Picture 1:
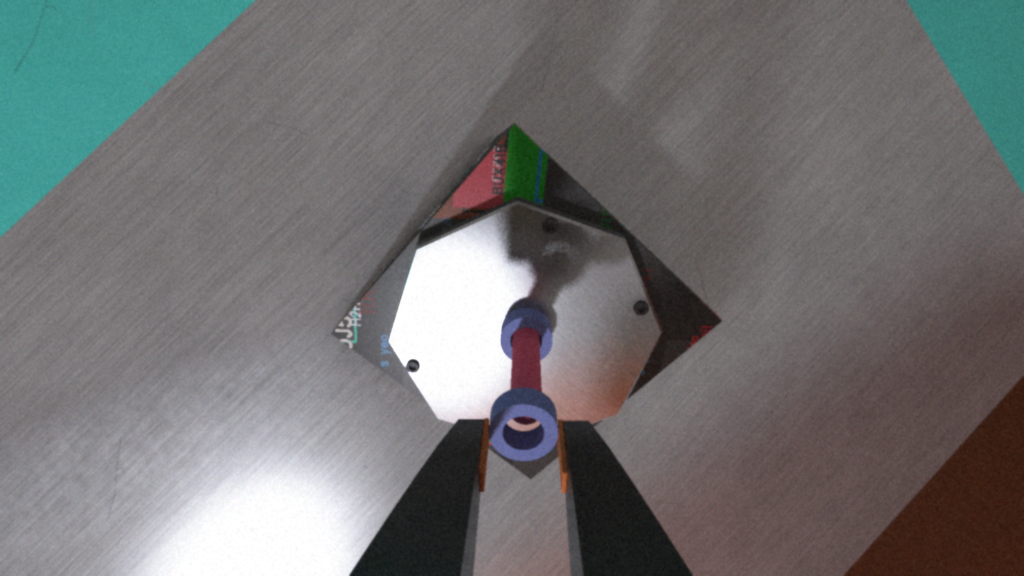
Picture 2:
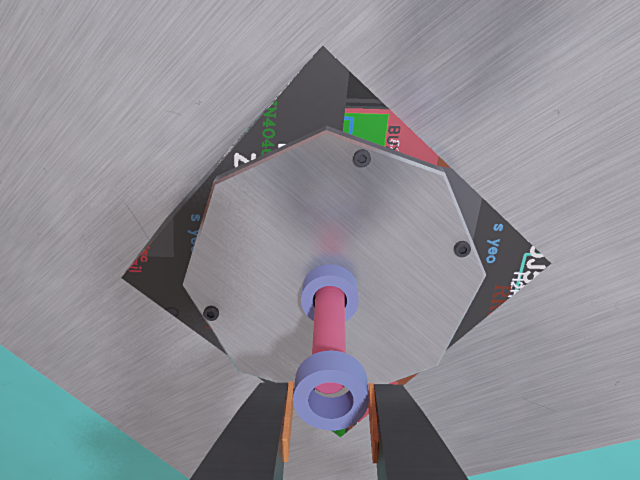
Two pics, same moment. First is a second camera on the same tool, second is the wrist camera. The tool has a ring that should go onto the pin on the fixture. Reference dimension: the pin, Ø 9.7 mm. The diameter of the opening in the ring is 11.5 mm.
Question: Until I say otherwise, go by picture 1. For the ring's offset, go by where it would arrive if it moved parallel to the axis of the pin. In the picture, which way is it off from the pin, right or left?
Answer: left
